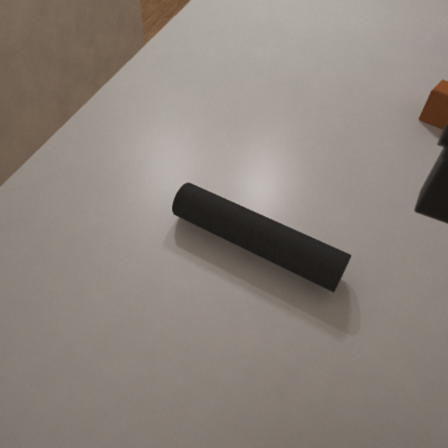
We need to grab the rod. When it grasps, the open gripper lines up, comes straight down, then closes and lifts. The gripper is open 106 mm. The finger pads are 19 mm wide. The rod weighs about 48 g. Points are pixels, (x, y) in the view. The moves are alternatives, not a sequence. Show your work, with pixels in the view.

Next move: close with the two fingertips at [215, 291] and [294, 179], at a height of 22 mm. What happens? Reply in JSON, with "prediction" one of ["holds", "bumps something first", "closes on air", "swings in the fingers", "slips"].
Way in: clear.
The fingers overlap it by 2 mm from their tips.
They meet a corner or a slope.
That's too steep for friction to hold.
Answer: {"prediction": "slips"}

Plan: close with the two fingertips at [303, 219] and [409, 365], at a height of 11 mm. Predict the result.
Way in: clear.
The fingers overlap it by 14 mm from their tips.
They only catch its edge, so the first finger pushes it aside.
Answer: A finger catches its edge, and pushes it aside.
